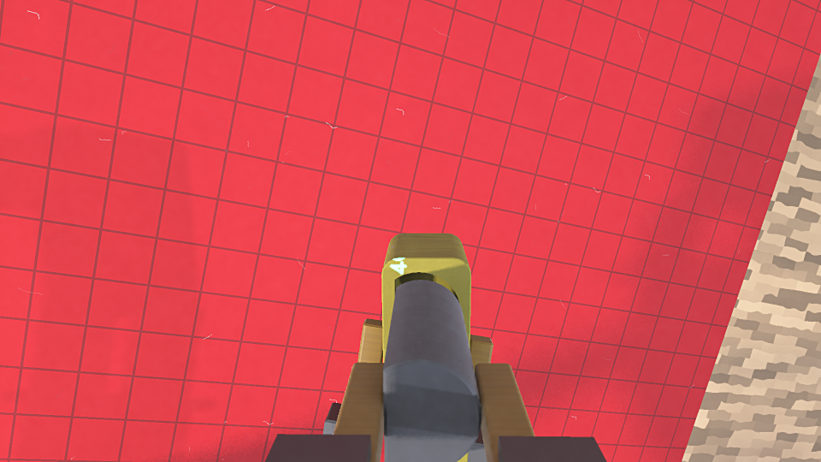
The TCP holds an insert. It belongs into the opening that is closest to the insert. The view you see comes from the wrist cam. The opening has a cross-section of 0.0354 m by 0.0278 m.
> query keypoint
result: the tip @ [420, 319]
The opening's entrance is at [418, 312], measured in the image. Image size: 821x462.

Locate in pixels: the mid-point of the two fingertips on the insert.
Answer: [431, 377]

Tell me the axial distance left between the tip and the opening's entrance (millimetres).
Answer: 6 mm

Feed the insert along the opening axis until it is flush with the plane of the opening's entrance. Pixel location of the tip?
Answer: [420, 314]

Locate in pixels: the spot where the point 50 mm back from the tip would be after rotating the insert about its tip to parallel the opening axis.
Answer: [420, 376]

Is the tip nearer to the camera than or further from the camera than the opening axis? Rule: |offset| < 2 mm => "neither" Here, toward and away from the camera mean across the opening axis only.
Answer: neither

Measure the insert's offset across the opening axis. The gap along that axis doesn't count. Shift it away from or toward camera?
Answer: Toward

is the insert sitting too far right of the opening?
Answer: yes

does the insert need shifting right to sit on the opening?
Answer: no

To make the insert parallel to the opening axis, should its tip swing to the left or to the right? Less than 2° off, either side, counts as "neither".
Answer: neither
